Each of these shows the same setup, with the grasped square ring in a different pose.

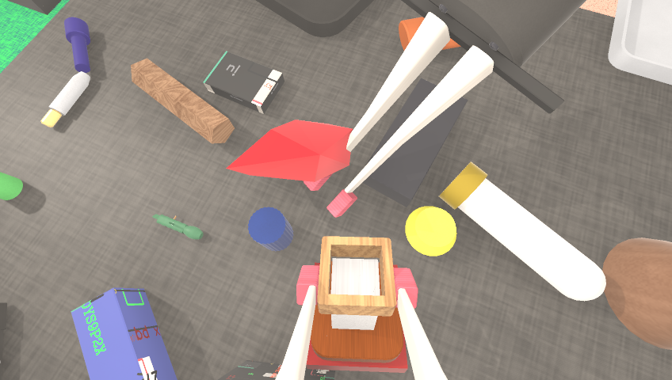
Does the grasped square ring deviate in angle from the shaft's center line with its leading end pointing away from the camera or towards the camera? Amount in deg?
0 degrees

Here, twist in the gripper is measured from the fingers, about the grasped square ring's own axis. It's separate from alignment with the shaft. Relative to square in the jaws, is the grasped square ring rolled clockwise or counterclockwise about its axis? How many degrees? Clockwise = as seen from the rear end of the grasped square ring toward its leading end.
0 degrees

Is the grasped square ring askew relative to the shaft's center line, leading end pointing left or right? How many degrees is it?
0 degrees

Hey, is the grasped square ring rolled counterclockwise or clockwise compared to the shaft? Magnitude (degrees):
0 degrees
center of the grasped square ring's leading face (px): (355, 279)
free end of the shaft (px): (355, 280)

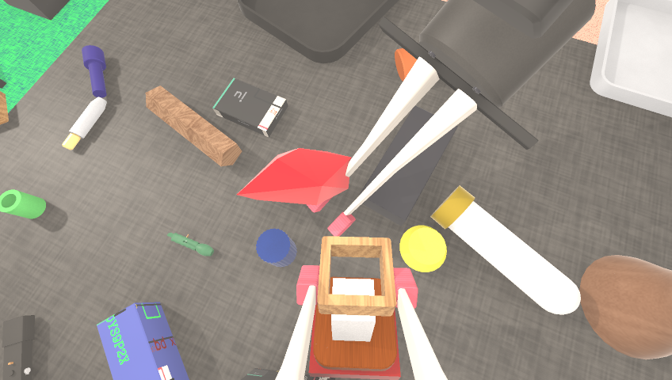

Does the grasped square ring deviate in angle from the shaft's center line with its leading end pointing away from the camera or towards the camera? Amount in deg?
0 degrees

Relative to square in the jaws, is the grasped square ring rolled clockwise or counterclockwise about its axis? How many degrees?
0 degrees

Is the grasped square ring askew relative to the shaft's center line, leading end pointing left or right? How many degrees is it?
0 degrees

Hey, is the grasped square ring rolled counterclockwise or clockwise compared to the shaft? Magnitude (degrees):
0 degrees
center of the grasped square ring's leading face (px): (355, 279)
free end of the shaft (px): (353, 298)
